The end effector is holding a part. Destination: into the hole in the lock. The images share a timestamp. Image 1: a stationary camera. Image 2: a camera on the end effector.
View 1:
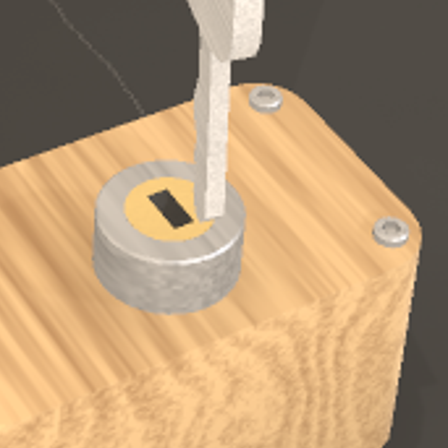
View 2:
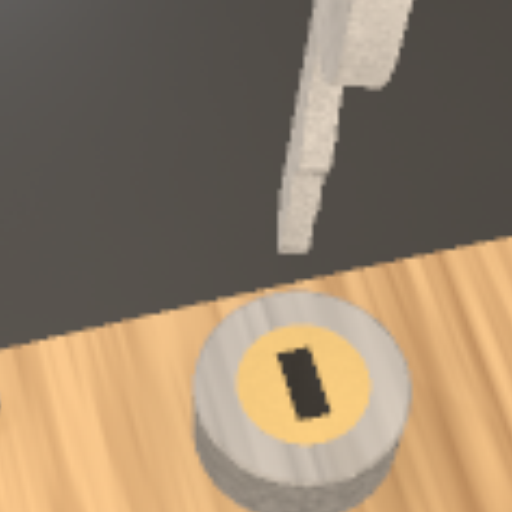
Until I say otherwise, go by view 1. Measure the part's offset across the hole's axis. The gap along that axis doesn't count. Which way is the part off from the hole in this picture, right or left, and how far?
Right, 5 mm
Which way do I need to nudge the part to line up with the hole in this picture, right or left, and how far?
Left, 5 mm
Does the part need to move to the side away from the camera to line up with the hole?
Yes
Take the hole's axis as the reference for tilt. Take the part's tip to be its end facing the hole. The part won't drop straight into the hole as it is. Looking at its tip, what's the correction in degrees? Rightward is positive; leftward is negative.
-2°
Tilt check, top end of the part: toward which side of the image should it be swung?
Right
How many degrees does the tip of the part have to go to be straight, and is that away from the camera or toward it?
2°, toward the camera
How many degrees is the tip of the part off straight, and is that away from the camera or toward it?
2°, away from the camera
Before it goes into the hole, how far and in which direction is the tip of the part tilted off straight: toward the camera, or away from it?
2° away from the camera
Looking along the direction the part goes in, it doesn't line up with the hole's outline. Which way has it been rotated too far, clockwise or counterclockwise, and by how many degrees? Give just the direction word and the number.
clockwise 15
